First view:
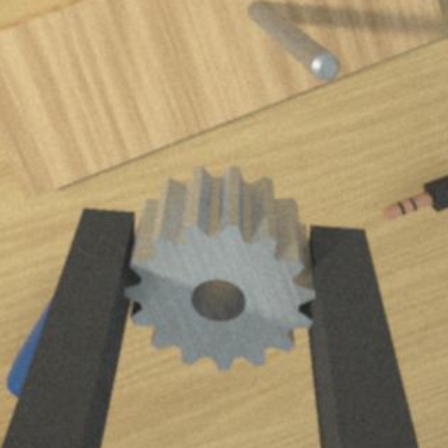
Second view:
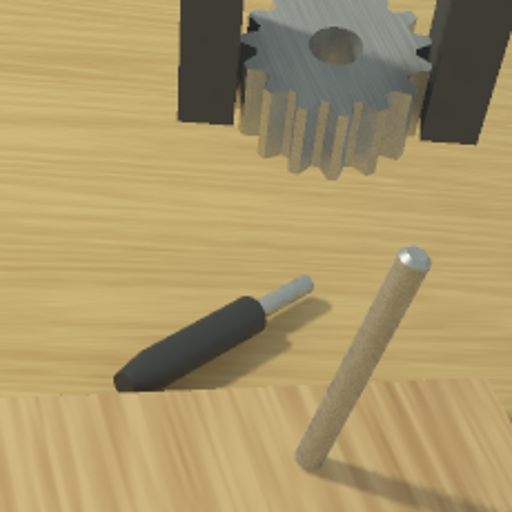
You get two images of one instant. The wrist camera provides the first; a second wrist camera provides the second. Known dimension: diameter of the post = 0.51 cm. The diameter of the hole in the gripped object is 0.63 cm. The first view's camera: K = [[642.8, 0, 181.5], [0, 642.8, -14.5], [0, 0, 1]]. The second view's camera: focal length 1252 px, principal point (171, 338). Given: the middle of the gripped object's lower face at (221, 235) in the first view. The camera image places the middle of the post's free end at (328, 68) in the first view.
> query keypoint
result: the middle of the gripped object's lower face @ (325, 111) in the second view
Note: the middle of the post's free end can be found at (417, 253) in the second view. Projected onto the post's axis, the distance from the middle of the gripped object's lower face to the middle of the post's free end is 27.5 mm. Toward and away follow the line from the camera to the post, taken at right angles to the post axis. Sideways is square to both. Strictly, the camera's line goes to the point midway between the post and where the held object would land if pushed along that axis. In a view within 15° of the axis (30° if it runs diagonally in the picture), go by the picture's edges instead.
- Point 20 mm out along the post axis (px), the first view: (378, 110)
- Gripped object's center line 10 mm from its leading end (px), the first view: (218, 297)
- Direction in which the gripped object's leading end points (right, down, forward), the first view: [0.09, -0.35, 0.93]
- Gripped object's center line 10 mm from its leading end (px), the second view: (335, 48)
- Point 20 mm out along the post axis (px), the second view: (475, 145)
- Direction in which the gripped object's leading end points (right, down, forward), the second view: [-0.01, 0.57, 0.82]
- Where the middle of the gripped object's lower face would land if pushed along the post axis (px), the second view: (257, 275)
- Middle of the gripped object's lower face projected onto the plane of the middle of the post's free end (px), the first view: (189, 147)

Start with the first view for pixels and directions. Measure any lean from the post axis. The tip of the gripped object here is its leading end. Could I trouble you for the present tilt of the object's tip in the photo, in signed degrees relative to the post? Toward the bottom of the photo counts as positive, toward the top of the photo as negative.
-10.9°

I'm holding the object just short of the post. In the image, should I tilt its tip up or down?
Down

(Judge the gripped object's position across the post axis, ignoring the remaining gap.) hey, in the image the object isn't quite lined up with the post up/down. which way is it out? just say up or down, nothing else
down

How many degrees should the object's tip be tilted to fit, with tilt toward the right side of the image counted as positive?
-12.9°

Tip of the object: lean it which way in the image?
Left

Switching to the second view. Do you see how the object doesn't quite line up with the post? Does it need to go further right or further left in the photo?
It needs to go further right.

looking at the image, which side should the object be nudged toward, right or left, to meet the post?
right
